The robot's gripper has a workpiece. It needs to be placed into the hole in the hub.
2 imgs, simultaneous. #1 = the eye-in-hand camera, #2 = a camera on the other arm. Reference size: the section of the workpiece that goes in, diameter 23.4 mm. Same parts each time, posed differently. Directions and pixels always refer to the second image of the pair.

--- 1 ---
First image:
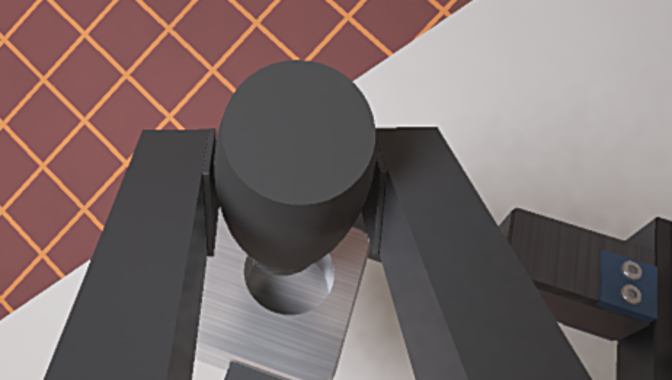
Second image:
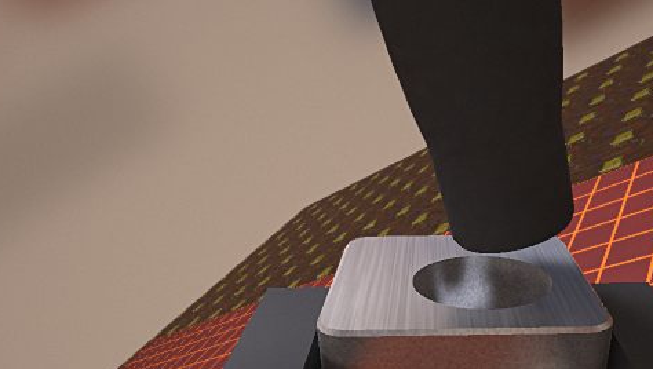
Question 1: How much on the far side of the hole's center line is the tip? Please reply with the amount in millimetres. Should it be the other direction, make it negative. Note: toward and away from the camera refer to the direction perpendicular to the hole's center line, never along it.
4.9
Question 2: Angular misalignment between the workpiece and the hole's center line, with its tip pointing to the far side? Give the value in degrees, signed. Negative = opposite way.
6
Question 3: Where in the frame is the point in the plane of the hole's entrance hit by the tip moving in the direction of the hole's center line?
(510, 271)

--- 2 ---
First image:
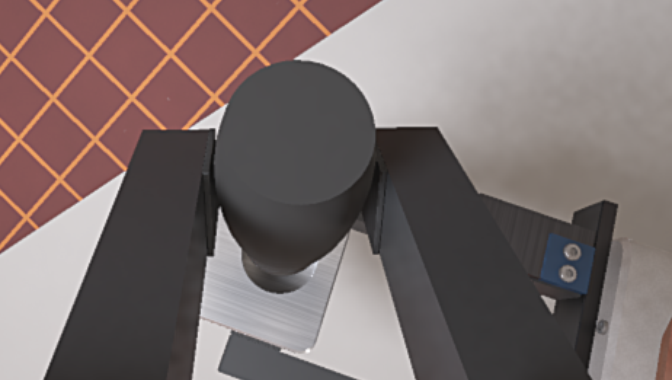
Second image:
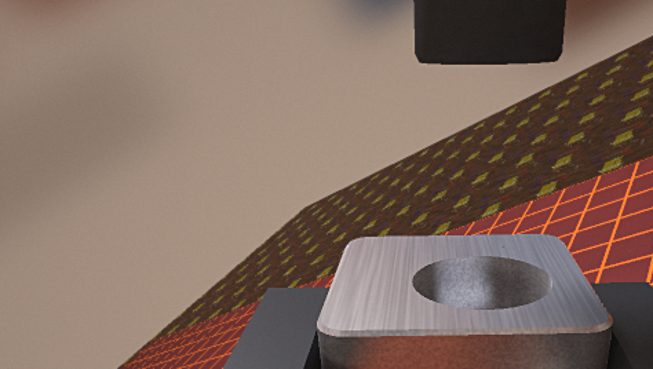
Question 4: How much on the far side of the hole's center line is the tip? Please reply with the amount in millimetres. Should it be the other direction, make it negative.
0.0
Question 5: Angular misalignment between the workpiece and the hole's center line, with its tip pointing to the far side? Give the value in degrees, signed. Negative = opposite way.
0
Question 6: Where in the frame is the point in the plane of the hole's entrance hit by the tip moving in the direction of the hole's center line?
(481, 280)

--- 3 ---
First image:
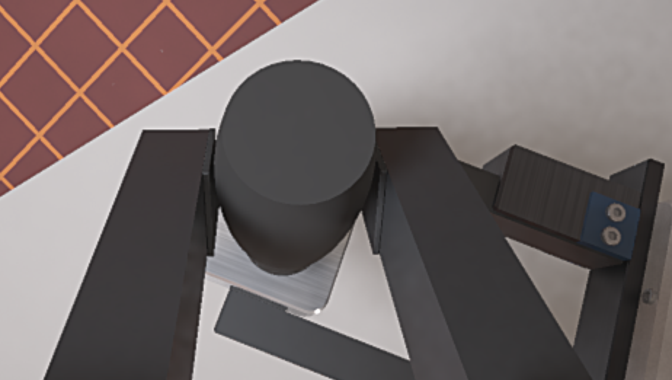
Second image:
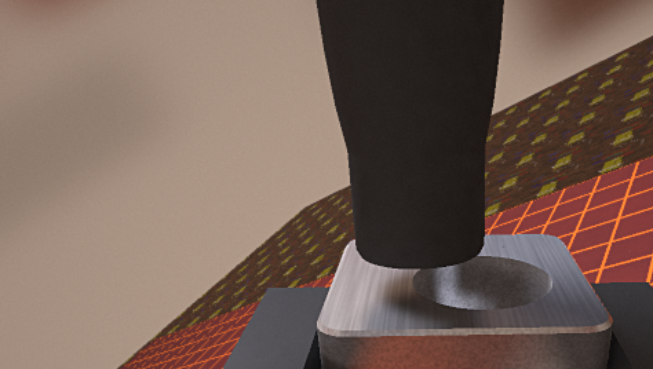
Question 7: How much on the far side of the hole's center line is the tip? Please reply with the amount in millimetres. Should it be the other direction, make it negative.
-2.1
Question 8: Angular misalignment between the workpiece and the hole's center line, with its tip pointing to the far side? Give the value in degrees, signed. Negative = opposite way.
-2
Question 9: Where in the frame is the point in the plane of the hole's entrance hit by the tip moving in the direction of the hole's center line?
(421, 284)

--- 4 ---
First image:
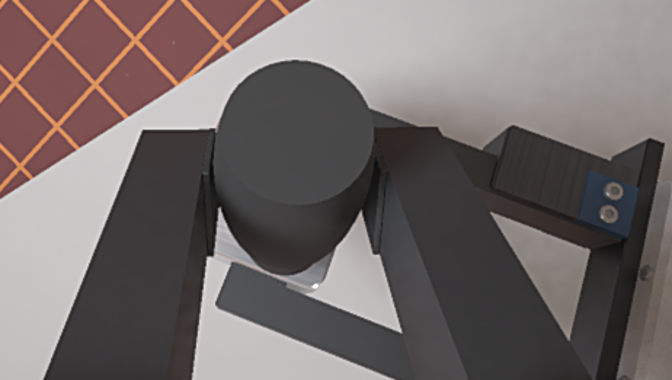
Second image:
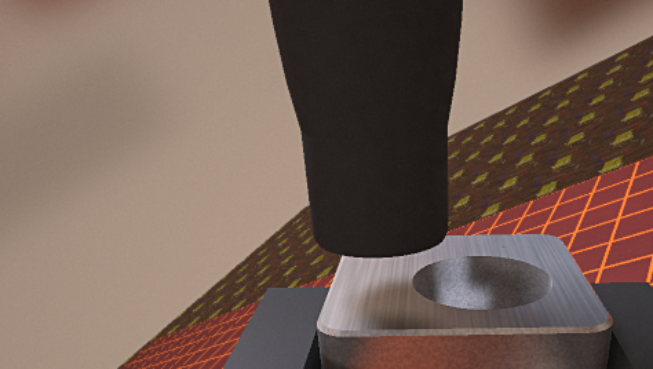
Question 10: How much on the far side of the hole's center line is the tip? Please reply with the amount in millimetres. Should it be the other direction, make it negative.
-5.4
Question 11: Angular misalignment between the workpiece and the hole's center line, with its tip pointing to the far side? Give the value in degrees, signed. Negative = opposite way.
0
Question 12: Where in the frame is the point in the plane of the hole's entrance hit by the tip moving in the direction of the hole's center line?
(384, 292)

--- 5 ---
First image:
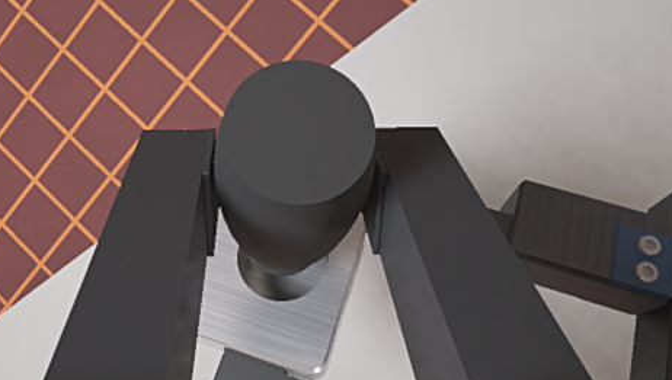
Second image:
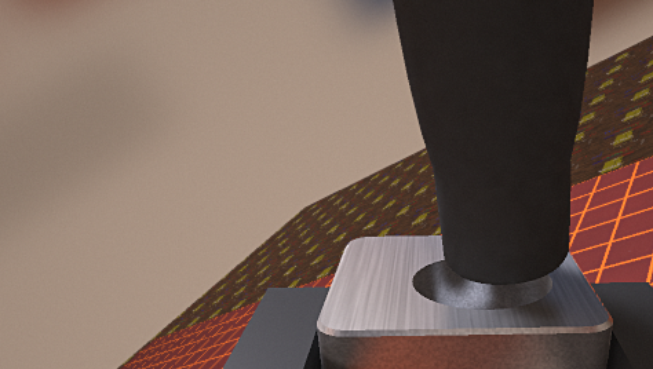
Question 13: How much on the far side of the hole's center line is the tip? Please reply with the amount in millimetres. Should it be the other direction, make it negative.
1.5
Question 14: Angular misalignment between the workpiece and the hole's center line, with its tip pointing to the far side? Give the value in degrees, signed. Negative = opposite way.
9
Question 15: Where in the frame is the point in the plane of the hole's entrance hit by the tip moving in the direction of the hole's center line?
(504, 277)

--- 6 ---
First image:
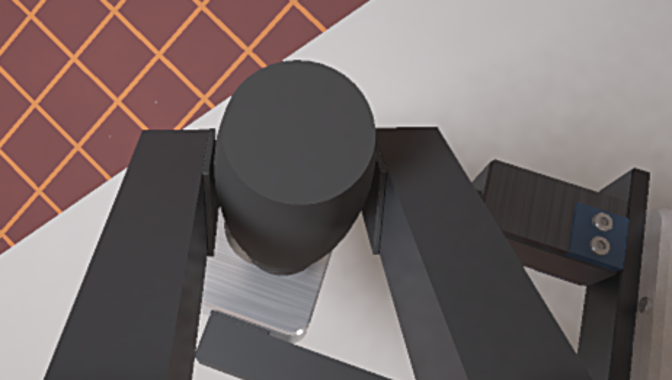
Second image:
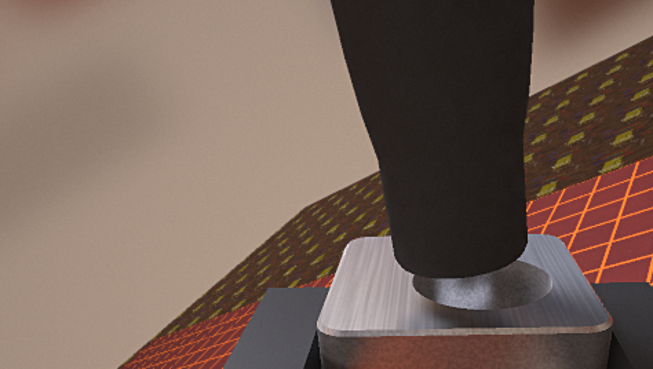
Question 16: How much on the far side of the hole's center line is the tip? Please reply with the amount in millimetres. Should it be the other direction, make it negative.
-6.3
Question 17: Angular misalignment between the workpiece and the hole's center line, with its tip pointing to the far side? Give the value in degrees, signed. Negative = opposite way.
3
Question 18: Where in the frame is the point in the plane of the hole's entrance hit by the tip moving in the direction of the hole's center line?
(460, 292)
